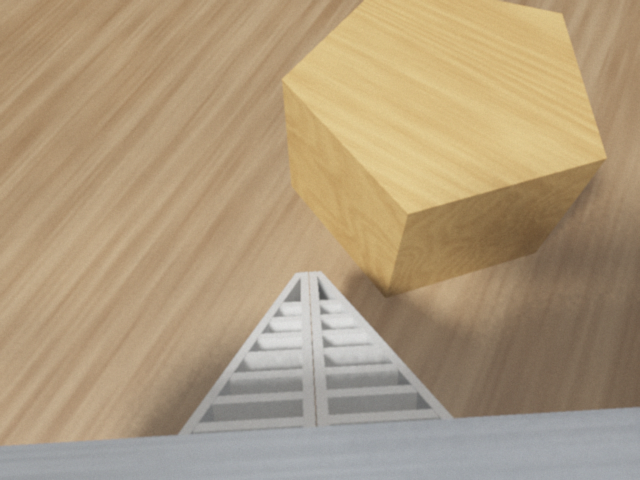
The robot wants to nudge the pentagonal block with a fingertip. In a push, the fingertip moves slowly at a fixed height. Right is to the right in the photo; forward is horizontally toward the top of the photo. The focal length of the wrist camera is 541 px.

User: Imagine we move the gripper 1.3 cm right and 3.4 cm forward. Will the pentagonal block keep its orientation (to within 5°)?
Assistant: No

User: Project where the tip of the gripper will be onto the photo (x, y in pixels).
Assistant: (366, 176)

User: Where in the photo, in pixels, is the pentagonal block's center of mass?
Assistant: (431, 140)

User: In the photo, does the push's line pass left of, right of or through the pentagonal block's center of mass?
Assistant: Left of it
